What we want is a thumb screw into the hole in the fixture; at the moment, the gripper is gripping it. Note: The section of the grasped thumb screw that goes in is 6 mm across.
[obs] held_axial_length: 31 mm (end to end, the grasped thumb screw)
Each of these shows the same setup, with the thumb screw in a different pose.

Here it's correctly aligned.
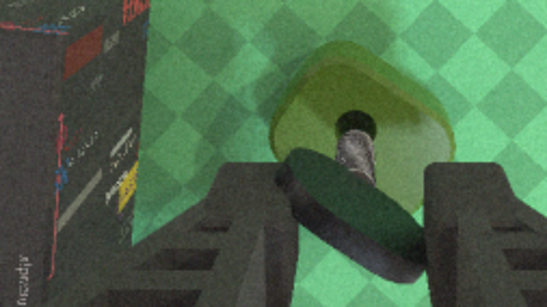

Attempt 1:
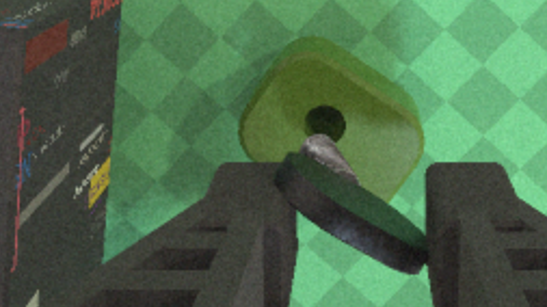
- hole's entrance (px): (324, 125)

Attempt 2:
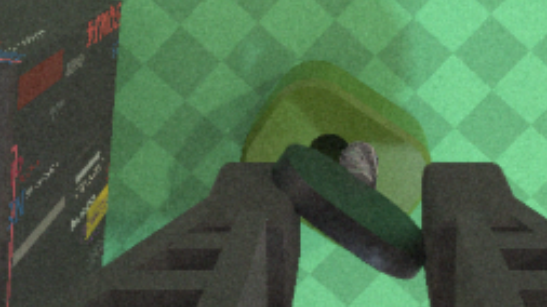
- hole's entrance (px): (329, 154)

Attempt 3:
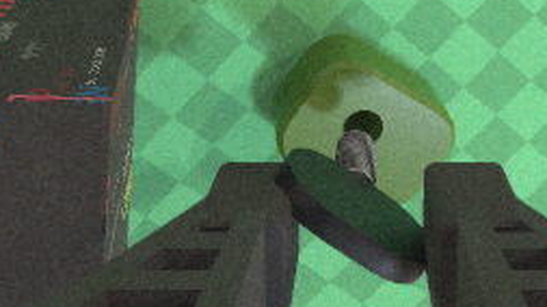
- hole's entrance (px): (362, 128)

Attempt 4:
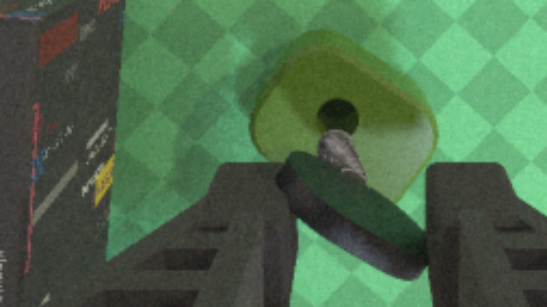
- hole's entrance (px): (337, 119)

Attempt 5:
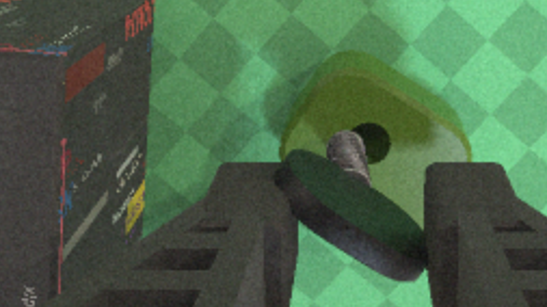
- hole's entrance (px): (368, 143)

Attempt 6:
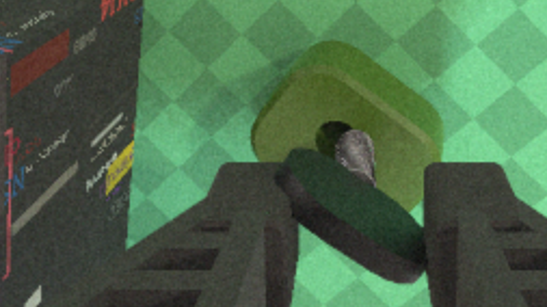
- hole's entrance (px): (336, 140)

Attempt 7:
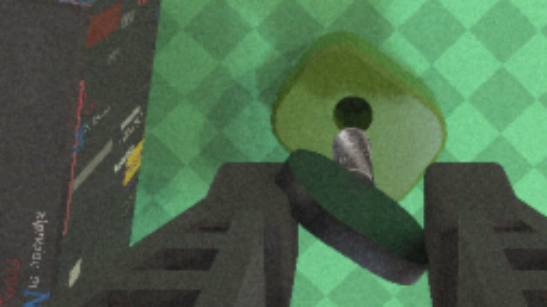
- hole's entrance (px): (353, 115)
